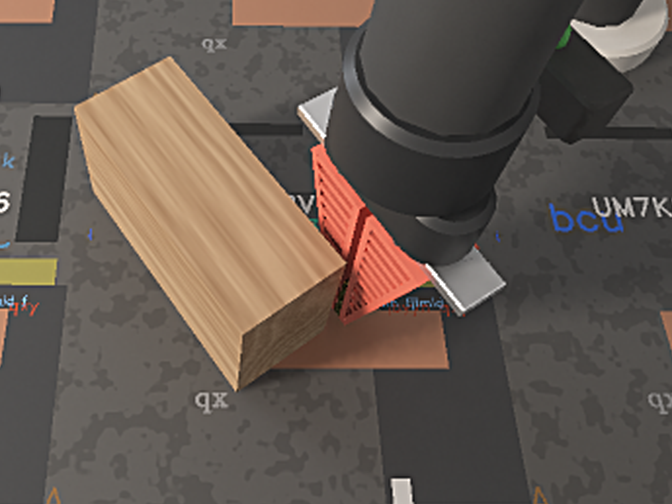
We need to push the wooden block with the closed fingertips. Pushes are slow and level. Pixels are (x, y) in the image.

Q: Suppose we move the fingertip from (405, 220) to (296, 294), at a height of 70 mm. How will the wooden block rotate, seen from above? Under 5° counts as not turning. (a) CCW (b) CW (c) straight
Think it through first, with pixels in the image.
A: In the image, it goes mostly left.
The center of mass is at (202, 222). Projected to the push's height, it's at (202, 188).
The push's line passes below the center of mass.
Pushing left, below the center of mass, turns it clockwise.
Answer: b
